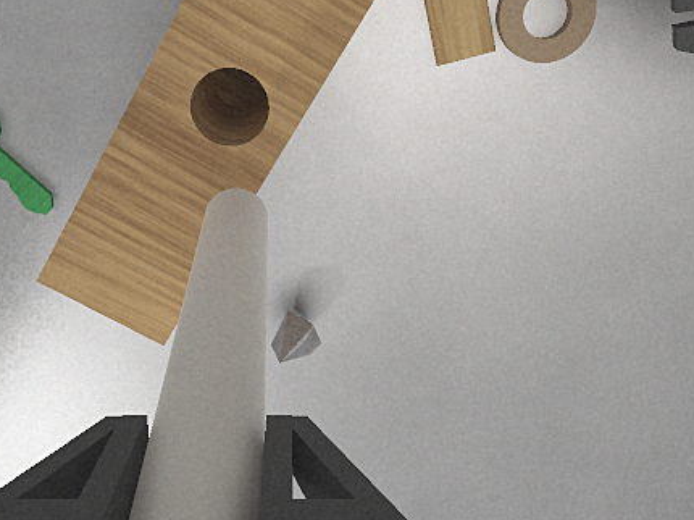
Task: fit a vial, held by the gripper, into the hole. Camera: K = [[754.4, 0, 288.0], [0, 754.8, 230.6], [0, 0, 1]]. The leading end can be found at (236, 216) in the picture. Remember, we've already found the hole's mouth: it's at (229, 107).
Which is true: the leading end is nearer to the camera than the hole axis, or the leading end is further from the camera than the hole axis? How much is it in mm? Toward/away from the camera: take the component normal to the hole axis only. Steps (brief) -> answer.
Leading end at (236, 216), hole at (229, 107)
Gap along the axis ≈ 10.5 mm
Pushed straight in, it lands at (239, 200)
Its miss has a component of 87.2 px further from the camera
Scale that way ≈ 4.5 px/mm
Offset = 87.2 / 4.5 = 19.4 mm
Answer: further, 19.4 mm
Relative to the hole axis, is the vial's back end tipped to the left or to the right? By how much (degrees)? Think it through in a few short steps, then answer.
Leading end at (236, 216)
50 mm back along its center line: (221, 332)
If it were straight, that would be at (214, 332)
The difference has a component of 7.1 px to the right
At about 6.92 px/mm, that's 7.1 / 6.92 = 1.0 mm
Its back end leans asin(1.0 / 50) = 1° that way, so its leading end points to the left
Answer: right, 1 deg
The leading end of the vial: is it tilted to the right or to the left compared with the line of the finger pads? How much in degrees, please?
left, 1 deg
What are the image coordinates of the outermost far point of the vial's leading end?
(229, 241)
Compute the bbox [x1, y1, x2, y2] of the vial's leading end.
[208, 190, 264, 242]
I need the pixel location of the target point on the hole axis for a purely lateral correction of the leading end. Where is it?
(225, 118)
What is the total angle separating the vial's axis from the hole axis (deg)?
1 deg
